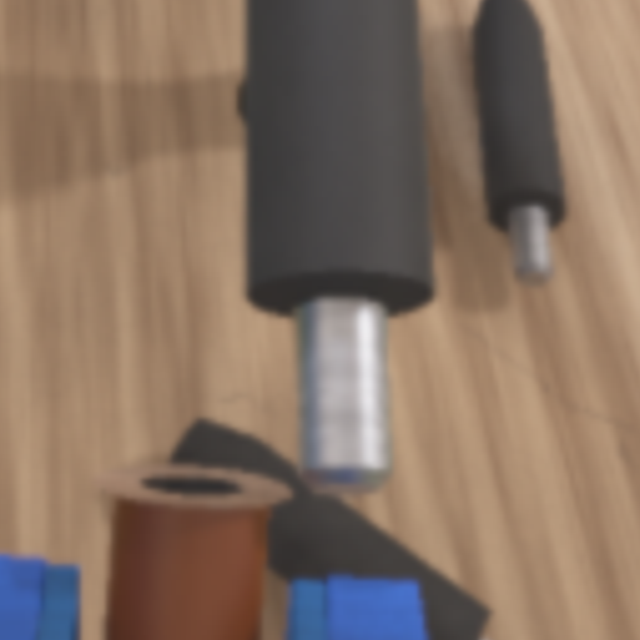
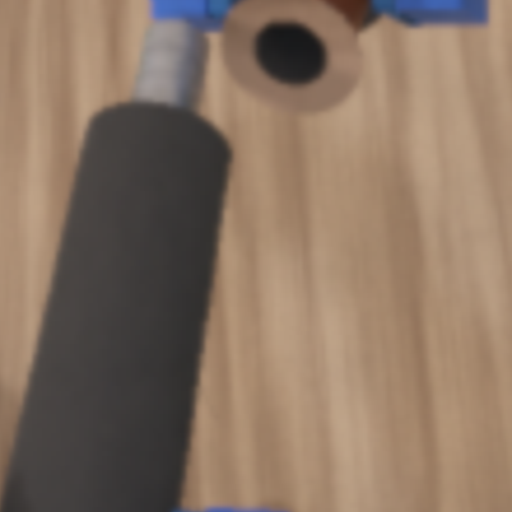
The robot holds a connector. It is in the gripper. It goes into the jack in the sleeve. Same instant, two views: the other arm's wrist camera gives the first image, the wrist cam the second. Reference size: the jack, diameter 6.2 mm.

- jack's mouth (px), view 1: (192, 486)
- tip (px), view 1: (345, 489)
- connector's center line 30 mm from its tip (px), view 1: (331, 10)
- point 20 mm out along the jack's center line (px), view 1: (214, 139)
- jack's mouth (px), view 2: (290, 52)
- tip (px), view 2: (178, 33)
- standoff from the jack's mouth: 0.8 mm
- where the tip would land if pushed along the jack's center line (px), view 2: (181, 28)
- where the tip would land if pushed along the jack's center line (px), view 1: (345, 504)
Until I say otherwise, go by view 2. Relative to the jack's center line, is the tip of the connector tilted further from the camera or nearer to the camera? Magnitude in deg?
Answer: nearer, 15 degrees
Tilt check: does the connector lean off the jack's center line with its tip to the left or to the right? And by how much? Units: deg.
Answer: left, 13 degrees
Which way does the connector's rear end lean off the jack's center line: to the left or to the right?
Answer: right
